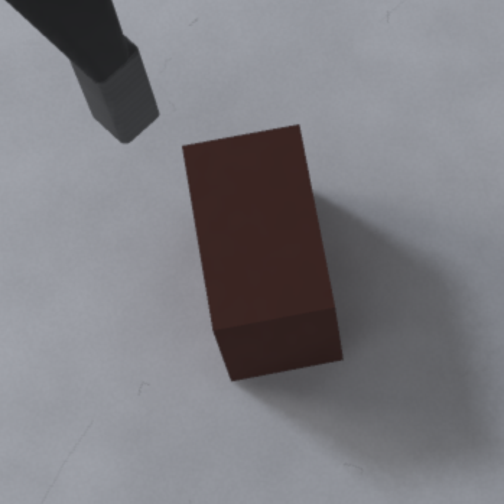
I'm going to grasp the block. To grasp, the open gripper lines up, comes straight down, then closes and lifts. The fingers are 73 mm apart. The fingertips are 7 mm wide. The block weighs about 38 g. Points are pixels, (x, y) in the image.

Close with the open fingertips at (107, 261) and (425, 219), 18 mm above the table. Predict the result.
It's held firmly, and lifts cleanly.
